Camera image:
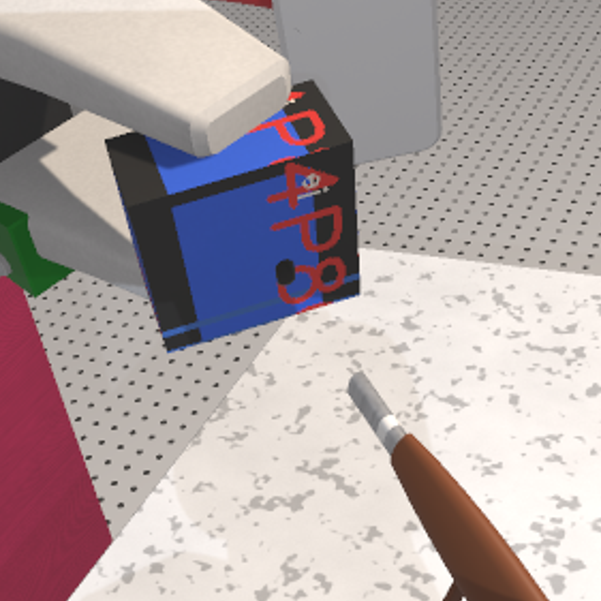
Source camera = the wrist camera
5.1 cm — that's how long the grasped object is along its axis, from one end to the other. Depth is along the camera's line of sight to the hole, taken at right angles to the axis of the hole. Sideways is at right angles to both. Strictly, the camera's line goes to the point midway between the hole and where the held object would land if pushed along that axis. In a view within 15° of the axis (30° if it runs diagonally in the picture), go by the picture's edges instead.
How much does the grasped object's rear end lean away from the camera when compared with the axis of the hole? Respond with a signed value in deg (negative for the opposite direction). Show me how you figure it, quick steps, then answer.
If it were straight, the grasped object would be seen about 51° from end-on
It's seen about 64° from end-on
Its rear end leans 64 - 51 = 13° away from the camera, so its leading end points toward the camera
Answer: 13
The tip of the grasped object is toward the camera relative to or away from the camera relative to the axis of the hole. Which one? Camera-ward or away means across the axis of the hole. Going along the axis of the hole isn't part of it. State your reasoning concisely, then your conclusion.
Leading end at (355, 382), hole at (285, 272)
Gap along the axis ≈ 29.7 mm
Pushed straight in, it lands at (278, 231)
Its miss has a component of 40.0 px toward the camera
Scale that way ≈ 5.35 px/mm
Offset = 40.0 / 5.35 = 7.5 mm
Answer: Toward
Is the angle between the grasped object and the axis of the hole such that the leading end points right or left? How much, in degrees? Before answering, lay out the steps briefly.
Leading end at (355, 382)
20 mm back along its center line: (450, 520)
If it were straight, that would be at (423, 516)
The difference has a component of 23.3 px right
At about 9.65 px/mm, that's 23.3 / 9.65 = 2.4 mm
Its rear end leans asin(2.4 / 20) = 7° that way, so its leading end points left
Answer: Left, 7°
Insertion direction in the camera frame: [-0.26, -0.72, 0.65]
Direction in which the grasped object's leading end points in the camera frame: [-0.44, -0.76, 0.48]
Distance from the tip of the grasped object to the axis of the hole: 7.7 mm
